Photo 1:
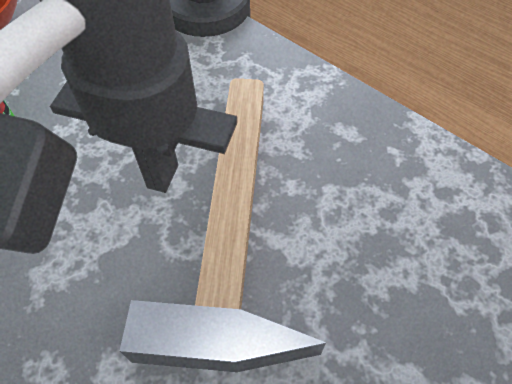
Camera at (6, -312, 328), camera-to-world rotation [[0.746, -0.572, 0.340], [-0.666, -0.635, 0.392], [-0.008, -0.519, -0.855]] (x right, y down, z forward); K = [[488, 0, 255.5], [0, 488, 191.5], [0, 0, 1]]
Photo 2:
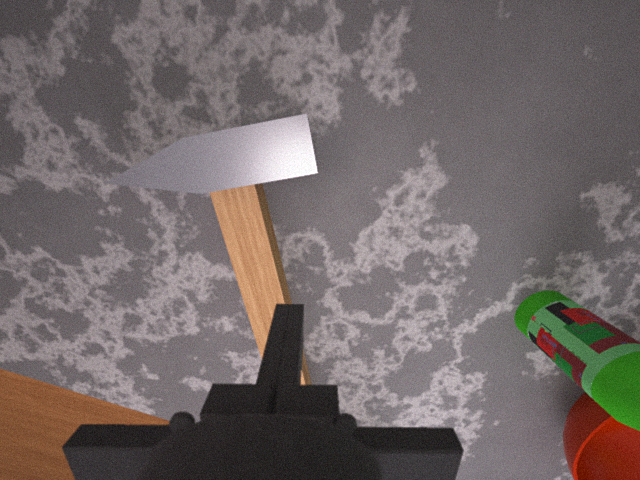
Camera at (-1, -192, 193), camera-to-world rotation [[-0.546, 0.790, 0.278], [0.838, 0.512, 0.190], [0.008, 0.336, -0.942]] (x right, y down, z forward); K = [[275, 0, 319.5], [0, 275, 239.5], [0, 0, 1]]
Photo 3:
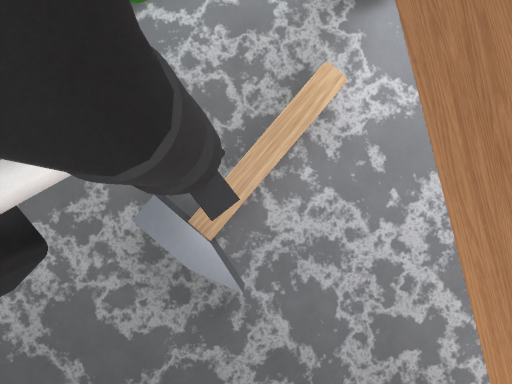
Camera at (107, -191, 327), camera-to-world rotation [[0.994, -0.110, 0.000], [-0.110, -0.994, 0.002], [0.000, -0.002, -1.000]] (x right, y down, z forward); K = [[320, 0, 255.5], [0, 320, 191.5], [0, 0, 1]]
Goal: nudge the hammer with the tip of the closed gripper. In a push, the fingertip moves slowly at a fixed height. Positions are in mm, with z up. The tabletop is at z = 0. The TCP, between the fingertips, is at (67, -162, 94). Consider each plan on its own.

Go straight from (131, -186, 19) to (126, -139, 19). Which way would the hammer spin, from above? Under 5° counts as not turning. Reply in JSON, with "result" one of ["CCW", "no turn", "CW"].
{"result": "CCW"}

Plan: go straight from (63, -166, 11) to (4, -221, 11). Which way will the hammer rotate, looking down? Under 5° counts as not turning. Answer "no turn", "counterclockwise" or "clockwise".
counterclockwise

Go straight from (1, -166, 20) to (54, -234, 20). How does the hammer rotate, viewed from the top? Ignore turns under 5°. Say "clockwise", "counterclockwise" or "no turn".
no turn
